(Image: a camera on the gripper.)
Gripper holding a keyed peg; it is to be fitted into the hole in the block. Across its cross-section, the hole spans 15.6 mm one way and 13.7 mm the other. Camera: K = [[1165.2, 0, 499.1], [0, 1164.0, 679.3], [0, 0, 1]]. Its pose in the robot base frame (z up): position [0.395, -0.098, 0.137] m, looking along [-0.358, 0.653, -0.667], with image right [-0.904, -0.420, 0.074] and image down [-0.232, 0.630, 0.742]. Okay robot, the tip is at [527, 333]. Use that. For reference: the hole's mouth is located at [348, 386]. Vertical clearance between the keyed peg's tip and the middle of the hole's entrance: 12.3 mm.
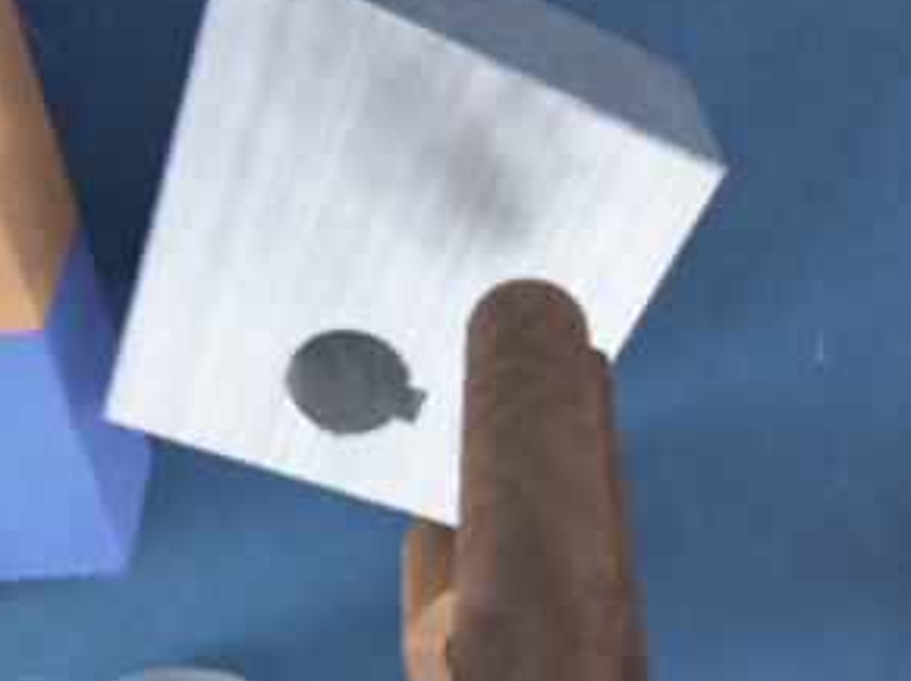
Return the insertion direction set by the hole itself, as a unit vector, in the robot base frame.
[0.00, 0.00, -1.00]
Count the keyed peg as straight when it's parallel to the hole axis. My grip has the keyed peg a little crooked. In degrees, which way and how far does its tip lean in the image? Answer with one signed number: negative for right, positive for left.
-4°
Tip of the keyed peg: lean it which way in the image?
Left
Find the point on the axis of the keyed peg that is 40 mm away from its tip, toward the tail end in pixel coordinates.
[536, 614]
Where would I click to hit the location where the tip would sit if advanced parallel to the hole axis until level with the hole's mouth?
[516, 268]
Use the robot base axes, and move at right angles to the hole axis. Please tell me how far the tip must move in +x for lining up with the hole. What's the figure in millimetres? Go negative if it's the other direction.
11.2
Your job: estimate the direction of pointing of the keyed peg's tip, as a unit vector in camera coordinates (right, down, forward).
[0.00, -0.72, 0.70]
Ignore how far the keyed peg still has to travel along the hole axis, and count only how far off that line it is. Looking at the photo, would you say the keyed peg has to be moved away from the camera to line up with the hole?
Yes
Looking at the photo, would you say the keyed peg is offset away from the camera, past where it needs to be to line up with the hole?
No
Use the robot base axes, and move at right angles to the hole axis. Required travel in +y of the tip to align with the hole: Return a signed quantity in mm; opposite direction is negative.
19.8
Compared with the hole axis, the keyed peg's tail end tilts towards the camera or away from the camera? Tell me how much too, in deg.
towards, 2°
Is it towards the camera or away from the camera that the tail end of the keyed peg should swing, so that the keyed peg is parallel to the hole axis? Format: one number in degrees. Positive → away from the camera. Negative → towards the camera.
2
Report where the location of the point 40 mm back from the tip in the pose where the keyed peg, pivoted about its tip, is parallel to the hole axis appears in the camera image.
[576, 629]
